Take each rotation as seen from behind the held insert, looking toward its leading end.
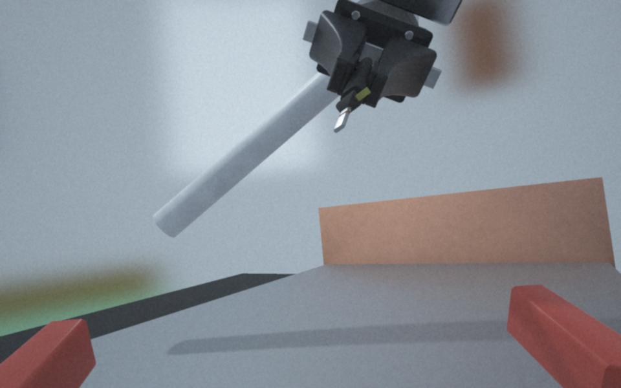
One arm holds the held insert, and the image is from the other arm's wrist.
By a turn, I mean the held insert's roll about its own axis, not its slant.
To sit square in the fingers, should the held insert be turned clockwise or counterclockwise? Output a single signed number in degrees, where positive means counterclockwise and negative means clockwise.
-32
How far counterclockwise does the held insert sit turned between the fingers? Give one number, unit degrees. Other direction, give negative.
+32
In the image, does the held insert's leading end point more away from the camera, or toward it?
Toward
